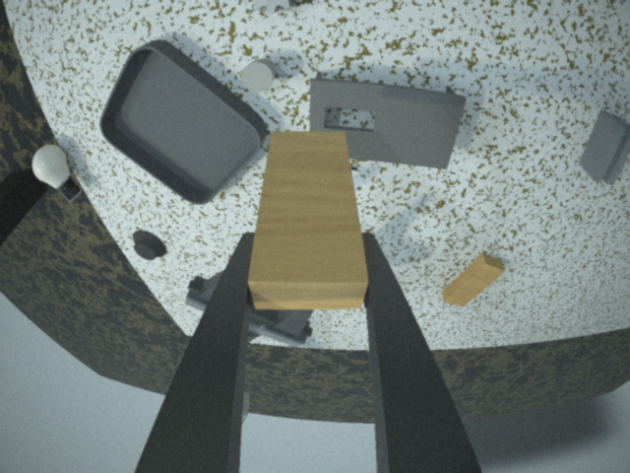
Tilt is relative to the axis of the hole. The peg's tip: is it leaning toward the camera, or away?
toward
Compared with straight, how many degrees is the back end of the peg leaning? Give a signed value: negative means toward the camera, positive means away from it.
+2°
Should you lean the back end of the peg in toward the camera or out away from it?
toward
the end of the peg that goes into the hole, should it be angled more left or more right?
right
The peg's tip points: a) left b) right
a
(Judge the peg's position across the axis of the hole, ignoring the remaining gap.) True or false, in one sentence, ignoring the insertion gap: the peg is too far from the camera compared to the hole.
False, it is not too far from the camera.
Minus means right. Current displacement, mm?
22.3 mm
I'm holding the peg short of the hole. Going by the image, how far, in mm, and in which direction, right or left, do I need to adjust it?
22.3 mm, right
